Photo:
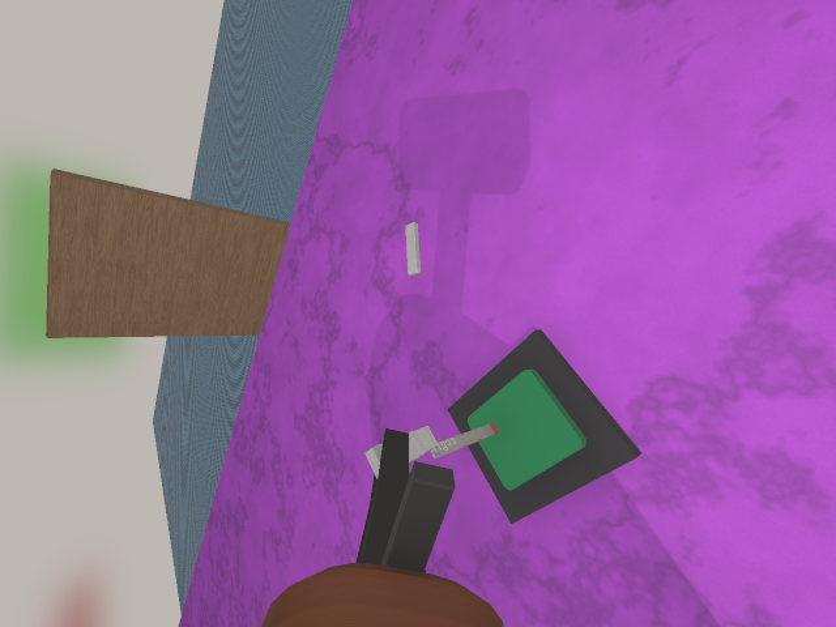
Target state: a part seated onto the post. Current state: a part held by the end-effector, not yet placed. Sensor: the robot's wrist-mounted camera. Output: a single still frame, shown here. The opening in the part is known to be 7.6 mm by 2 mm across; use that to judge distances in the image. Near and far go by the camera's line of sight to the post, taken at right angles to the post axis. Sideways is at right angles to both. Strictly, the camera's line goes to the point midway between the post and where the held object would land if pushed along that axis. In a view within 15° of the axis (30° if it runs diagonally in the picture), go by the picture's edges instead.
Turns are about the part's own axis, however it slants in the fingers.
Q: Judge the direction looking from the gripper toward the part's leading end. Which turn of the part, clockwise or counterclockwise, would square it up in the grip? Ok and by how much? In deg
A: Counterclockwise, 29 deg
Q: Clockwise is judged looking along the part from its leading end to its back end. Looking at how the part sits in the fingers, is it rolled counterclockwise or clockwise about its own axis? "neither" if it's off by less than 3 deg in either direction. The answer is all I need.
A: Counterclockwise
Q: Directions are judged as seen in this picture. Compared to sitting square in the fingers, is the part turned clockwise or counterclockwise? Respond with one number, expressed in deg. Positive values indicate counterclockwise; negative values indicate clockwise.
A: -29
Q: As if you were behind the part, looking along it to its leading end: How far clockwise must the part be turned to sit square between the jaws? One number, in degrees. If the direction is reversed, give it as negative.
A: -29
